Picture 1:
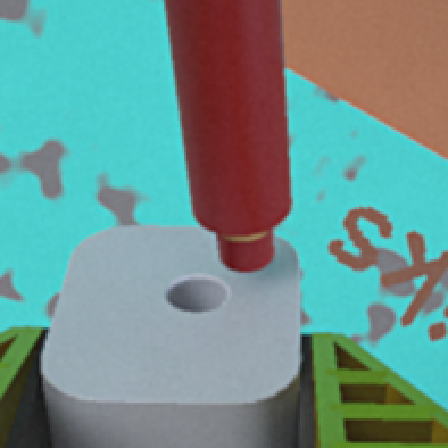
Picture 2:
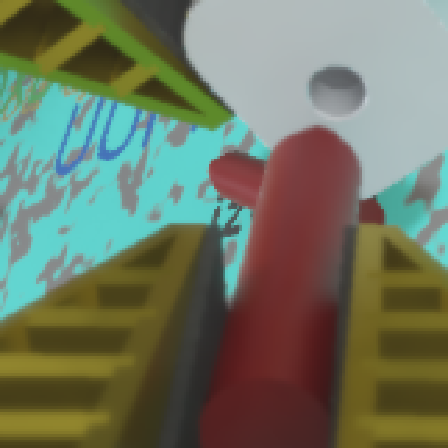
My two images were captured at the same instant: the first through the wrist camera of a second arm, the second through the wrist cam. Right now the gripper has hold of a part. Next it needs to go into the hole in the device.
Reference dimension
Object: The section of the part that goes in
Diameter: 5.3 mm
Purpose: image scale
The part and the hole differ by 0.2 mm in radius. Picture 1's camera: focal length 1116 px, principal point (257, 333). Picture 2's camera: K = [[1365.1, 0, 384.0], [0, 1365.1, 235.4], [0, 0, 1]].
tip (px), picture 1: (246, 255)
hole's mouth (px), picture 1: (197, 292)
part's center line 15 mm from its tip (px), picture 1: (233, 118)
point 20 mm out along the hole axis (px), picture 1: (191, 93)
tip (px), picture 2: (318, 149)
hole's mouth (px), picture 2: (337, 93)
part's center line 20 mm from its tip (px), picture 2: (301, 241)
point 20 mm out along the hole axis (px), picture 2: (326, 205)
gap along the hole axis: 2.4 mm
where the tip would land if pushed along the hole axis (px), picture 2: (319, 137)
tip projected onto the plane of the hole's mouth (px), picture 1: (246, 276)

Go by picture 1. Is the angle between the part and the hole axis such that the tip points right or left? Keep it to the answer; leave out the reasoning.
right

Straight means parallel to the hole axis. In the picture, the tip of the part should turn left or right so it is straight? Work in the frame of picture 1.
left

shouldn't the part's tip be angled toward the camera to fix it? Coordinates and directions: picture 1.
yes

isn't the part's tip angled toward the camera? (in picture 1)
no

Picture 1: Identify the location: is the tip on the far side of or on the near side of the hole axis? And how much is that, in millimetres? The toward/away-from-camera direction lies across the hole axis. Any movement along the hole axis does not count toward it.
far side, 2.6 mm

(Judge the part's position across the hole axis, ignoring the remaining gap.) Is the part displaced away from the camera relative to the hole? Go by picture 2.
Yes

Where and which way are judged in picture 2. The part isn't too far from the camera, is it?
Yes, it is.
